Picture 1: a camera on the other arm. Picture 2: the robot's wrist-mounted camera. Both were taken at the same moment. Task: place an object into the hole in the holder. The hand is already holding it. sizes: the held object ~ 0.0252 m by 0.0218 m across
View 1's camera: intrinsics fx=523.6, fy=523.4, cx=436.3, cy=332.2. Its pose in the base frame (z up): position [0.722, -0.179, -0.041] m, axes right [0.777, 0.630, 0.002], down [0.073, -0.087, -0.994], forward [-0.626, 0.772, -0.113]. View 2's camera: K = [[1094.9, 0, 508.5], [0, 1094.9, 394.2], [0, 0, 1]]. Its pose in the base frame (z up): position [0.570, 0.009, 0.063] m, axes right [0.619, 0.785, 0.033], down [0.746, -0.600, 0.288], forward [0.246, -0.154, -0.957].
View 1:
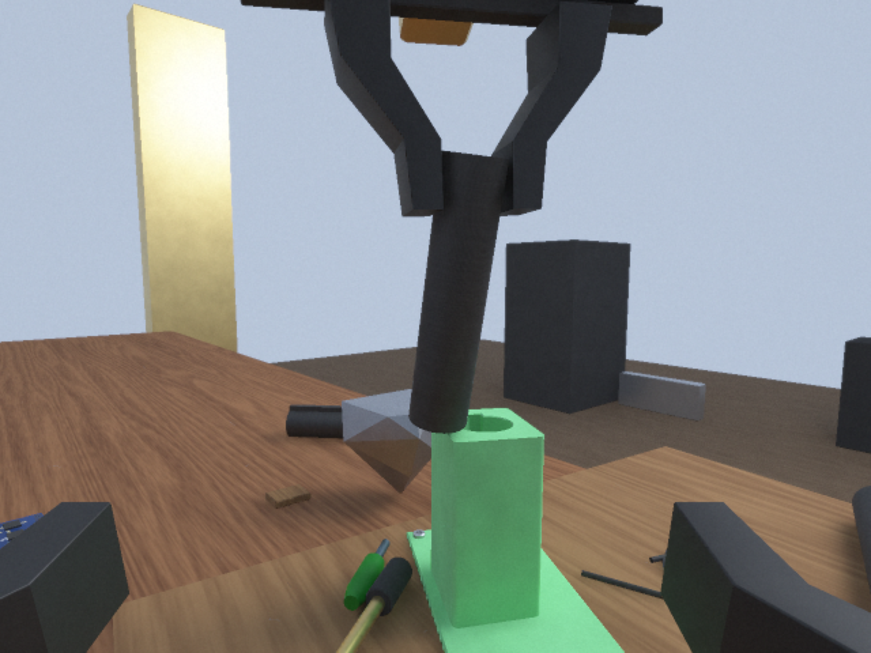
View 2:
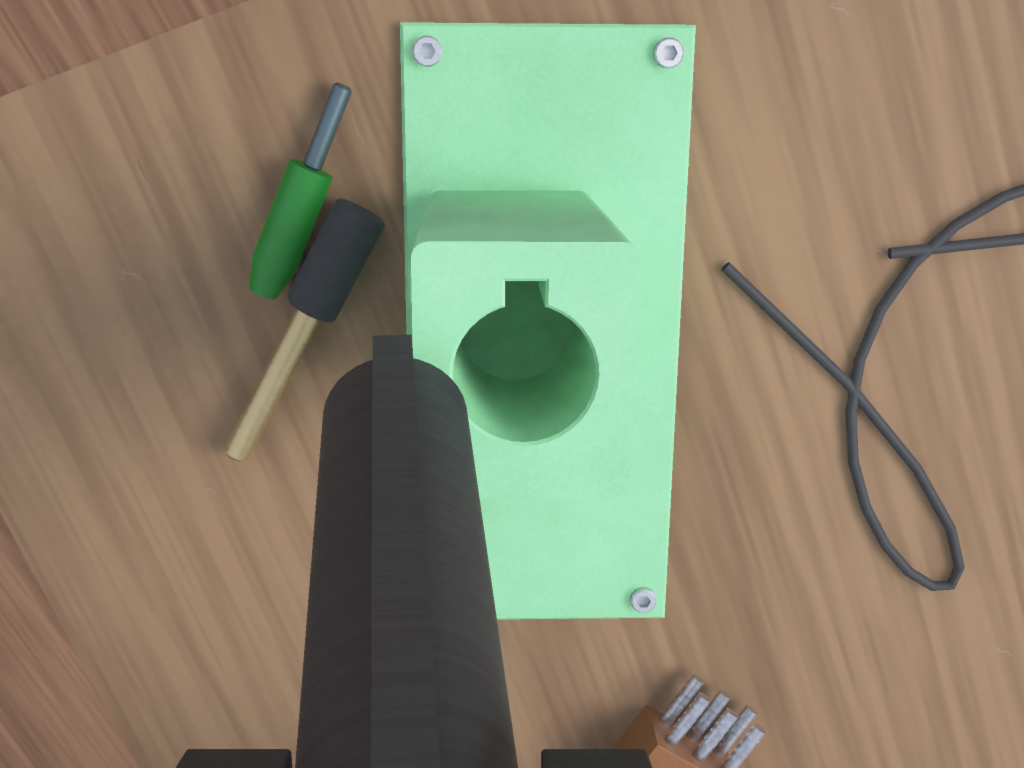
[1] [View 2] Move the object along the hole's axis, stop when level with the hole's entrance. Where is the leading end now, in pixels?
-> [397, 410]
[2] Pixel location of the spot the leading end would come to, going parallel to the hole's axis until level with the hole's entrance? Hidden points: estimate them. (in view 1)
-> [437, 430]
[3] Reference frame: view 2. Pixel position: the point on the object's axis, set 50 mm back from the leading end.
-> [403, 651]
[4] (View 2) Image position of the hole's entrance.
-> [524, 375]
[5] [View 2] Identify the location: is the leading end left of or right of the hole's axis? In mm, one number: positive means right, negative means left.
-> -19.4
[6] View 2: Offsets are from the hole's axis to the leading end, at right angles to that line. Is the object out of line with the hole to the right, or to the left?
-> left
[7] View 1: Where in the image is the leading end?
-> [437, 418]
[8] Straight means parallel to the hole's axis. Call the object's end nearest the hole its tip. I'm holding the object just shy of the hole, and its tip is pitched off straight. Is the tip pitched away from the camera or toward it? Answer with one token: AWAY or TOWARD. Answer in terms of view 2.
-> TOWARD
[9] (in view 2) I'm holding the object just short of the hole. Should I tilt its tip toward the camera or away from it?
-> Away from the camera.
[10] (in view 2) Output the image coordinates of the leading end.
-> [395, 420]
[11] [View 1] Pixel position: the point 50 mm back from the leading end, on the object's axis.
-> [456, 288]
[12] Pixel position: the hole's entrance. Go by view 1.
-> [483, 423]
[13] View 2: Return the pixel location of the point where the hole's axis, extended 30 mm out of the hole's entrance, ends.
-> [535, 438]
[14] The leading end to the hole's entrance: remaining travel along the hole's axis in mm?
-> 4.6 mm
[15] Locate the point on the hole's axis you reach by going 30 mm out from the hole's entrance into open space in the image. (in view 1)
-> [484, 347]
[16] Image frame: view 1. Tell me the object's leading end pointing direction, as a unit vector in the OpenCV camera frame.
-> [-0.12, 0.94, 0.31]
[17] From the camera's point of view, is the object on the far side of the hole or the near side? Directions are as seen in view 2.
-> The far side
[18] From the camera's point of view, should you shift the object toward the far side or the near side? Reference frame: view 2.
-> The near side
